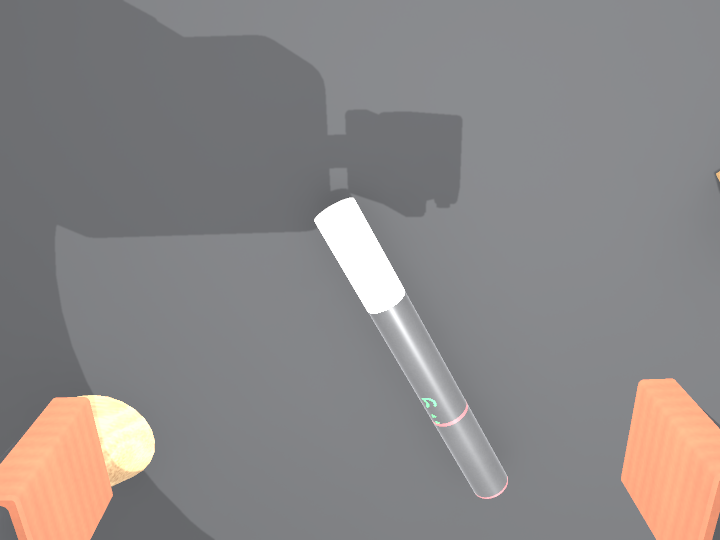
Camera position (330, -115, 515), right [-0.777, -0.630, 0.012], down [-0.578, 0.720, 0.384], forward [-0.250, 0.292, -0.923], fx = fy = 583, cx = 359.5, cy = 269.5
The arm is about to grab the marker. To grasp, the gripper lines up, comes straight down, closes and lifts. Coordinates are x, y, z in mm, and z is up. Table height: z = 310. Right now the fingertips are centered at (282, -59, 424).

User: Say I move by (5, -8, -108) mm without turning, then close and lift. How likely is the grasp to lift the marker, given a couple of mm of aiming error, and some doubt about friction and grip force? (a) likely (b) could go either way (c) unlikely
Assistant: a

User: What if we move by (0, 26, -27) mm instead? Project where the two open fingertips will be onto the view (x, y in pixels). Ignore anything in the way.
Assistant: (93, 441) and (500, 428)

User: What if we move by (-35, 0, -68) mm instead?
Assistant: (286, 361) and (608, 351)

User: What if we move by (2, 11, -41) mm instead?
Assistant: (136, 368) and (522, 356)

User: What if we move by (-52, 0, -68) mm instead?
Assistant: (327, 388) and (642, 378)
